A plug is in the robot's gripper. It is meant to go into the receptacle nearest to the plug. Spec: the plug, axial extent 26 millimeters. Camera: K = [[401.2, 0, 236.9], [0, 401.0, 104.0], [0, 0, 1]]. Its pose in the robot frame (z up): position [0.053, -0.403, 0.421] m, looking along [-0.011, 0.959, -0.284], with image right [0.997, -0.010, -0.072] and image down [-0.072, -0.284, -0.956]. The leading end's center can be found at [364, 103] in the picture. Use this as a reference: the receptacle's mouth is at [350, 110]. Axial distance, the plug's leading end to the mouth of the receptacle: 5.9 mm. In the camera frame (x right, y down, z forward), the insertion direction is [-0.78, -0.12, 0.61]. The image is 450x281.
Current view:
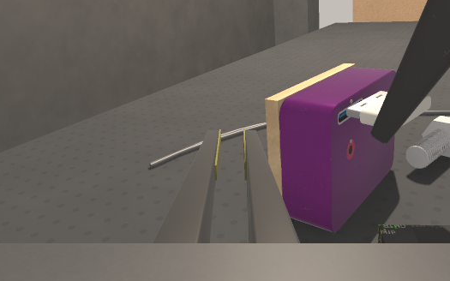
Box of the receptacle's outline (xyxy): [338, 100, 362, 122]
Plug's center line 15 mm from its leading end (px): [391, 108]
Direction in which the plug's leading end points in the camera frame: [-0.60, -0.16, 0.79]
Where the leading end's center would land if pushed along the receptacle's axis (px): [353, 101]
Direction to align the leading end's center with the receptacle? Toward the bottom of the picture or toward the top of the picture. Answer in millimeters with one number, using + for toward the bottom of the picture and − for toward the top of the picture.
4.7
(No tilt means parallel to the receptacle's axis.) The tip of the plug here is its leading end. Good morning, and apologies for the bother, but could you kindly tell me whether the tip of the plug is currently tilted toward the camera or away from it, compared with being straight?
Away
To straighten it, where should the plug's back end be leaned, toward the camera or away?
It should be leaned away from the camera.
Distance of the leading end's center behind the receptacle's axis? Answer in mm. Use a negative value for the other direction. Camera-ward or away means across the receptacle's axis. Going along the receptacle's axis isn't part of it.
1.0
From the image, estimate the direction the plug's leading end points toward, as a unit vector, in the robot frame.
[-0.59, 0.81, -0.02]
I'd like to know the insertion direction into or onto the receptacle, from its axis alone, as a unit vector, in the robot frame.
[-0.78, 0.63, 0.00]
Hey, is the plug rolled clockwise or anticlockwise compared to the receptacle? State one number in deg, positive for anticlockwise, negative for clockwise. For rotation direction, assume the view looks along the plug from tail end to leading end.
6
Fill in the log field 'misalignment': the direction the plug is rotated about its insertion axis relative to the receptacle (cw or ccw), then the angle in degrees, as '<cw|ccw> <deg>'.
ccw 6
